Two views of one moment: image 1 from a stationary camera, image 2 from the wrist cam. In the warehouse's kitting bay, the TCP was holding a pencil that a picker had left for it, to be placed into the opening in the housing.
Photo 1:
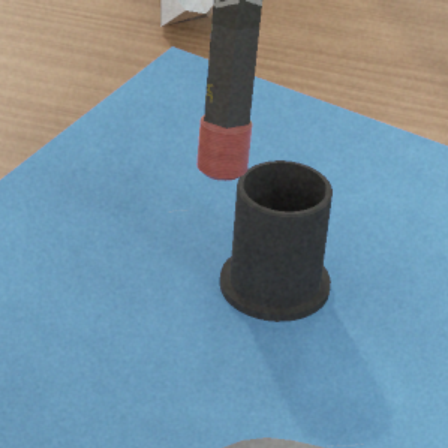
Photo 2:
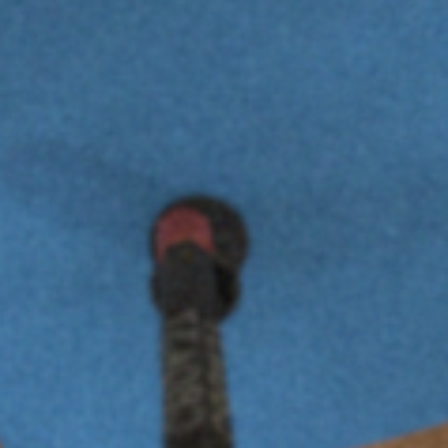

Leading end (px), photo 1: (221, 171)
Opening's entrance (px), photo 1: (284, 186)
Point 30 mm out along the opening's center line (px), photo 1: (299, 48)
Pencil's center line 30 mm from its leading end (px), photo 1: (236, 10)
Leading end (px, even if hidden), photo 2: (183, 229)
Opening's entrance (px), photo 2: (195, 291)
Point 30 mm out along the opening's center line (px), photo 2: (188, 372)
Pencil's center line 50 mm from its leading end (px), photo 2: (196, 420)
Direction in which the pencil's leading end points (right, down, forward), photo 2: [-0.06, -0.39, 0.92]
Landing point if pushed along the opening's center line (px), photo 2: (186, 204)
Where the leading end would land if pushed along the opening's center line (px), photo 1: (218, 226)
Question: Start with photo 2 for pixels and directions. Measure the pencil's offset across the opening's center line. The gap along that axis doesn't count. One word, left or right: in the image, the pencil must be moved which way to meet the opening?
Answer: right
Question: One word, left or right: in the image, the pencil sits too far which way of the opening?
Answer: left
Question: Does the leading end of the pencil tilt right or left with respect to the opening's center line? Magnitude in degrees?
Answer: Left, 5 degrees
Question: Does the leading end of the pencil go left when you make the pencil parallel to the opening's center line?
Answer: No
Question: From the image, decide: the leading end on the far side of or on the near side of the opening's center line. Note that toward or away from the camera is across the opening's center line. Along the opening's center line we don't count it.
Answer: Near side
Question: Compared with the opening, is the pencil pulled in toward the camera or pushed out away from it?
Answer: Pulled in
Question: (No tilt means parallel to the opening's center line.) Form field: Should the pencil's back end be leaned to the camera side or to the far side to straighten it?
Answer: The back end should be leaned 6° to the camera side.
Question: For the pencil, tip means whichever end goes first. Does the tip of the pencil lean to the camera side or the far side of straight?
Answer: It leans to the camera side, by 6°.
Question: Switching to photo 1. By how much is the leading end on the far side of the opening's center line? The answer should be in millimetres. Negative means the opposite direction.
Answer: -14.1
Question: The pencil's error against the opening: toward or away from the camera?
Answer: Toward
